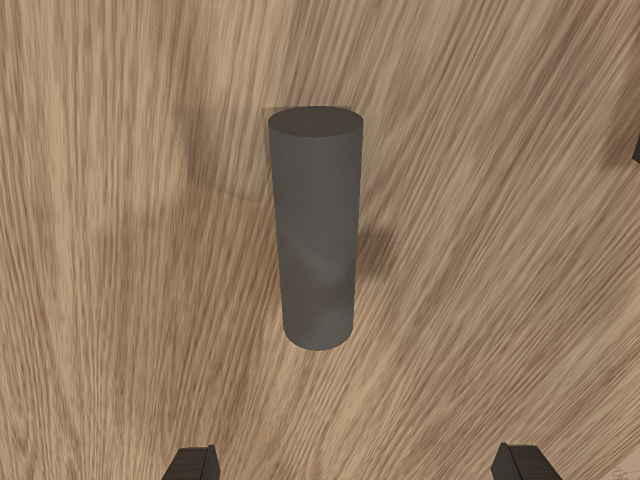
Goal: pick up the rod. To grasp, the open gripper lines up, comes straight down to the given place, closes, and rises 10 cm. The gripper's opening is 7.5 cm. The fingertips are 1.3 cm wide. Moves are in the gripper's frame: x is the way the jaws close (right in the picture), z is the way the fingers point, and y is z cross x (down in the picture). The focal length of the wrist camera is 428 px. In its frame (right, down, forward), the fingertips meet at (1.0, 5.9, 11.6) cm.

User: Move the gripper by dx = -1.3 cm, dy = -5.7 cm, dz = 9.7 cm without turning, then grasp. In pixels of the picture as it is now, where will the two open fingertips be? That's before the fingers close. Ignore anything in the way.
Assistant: (212, 128) and (407, 127)

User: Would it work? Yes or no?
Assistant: Yes
